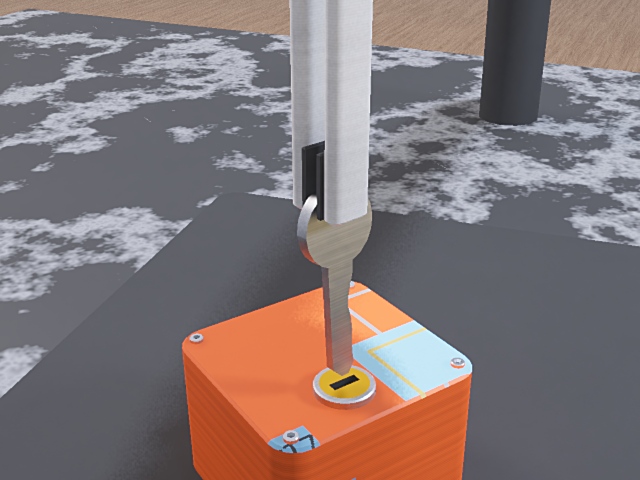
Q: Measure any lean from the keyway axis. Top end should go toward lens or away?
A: toward
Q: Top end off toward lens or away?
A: away
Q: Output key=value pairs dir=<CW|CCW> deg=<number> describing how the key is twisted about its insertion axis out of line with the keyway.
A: dir=CCW deg=6
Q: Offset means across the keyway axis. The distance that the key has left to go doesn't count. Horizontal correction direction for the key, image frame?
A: right
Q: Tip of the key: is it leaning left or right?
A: Right.
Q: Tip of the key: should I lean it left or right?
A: Left.
